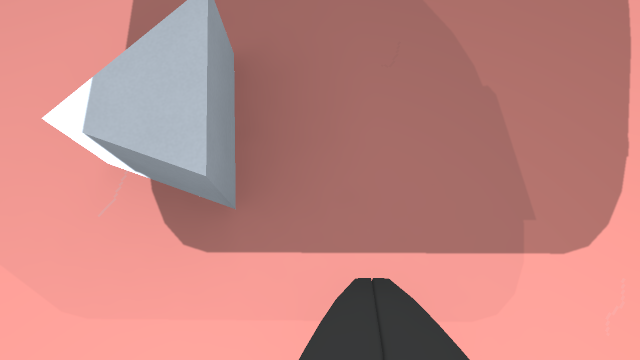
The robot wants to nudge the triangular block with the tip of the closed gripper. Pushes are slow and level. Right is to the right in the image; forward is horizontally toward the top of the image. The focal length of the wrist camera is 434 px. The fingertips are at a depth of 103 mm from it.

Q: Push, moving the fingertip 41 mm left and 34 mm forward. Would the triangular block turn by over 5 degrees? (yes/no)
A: yes
